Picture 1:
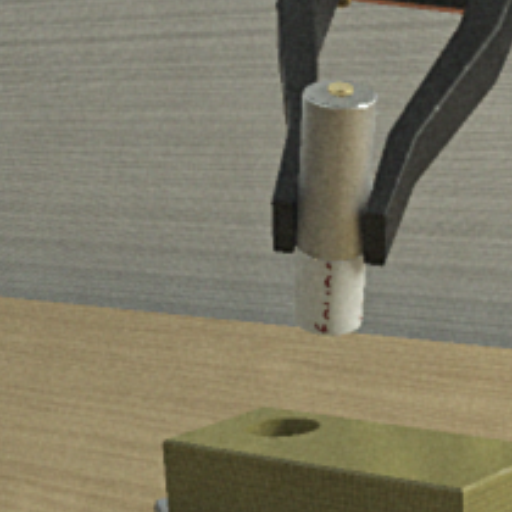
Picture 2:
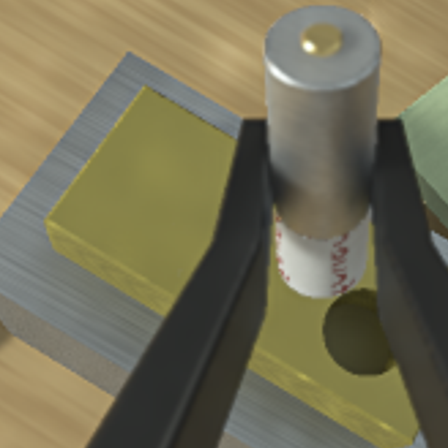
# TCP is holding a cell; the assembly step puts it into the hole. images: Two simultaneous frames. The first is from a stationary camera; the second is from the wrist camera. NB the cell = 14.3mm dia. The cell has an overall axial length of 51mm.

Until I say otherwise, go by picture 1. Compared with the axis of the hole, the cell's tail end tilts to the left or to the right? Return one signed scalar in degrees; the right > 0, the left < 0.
6

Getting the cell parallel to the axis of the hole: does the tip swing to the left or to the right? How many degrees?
right, 6°

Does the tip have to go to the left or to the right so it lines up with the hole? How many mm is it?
left, 11 mm

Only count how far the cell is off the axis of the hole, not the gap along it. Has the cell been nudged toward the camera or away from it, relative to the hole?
Toward it

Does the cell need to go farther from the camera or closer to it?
Farther from the camera, by 9 mm.

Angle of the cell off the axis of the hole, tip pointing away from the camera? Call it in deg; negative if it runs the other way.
19

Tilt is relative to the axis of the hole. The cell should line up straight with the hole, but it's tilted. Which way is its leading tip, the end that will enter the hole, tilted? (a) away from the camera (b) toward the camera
a
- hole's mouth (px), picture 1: (282, 427)
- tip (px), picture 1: (327, 320)
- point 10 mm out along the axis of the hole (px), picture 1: (279, 382)
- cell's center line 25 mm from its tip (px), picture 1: (333, 210)
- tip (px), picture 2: (322, 260)
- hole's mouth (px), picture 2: (366, 331)
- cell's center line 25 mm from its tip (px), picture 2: (322, 167)
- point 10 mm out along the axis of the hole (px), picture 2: (378, 321)
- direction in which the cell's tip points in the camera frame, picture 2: [0.00, 0.63, 0.78]
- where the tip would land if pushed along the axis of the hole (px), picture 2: (299, 292)
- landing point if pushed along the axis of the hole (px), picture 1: (333, 434)

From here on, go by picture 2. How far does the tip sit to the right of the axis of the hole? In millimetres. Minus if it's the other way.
-12

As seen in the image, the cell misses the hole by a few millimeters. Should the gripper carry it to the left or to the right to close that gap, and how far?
To the right, 12 mm

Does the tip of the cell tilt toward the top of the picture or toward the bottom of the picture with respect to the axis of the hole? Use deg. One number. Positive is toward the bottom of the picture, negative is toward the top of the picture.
17

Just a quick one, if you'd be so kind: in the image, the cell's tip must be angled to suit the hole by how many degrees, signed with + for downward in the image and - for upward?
-17°
